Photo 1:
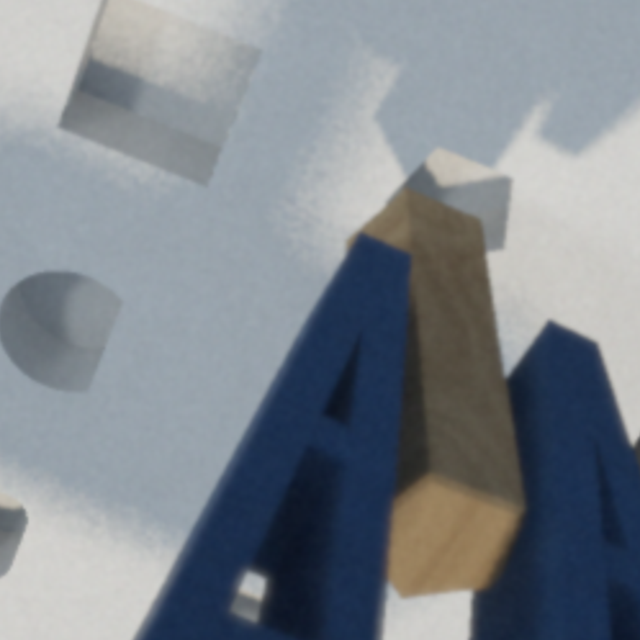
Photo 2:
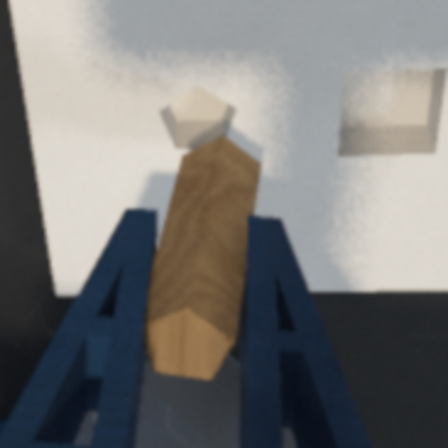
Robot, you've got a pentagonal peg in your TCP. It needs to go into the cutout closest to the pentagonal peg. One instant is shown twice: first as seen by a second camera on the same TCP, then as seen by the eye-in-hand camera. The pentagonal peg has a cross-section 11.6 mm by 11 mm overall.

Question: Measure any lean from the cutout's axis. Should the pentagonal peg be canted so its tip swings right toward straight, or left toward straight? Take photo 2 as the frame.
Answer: Left

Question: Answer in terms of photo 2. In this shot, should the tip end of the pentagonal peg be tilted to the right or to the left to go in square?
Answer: It should be tilted to the left.

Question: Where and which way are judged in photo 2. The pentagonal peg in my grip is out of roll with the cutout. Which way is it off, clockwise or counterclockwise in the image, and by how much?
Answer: Clockwise, by 5°.

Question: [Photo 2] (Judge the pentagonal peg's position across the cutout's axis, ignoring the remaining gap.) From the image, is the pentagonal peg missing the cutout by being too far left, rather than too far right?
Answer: No

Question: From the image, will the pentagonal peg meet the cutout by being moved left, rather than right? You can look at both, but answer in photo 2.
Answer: Yes

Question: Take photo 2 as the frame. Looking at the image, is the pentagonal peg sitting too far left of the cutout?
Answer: No

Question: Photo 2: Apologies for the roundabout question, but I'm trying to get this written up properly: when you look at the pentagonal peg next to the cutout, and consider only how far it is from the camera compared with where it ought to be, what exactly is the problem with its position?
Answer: It's too far from the camera

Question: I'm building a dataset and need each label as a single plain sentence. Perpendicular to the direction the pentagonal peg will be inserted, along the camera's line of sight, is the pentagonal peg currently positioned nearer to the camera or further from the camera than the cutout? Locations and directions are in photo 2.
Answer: It is positioned further from the camera.
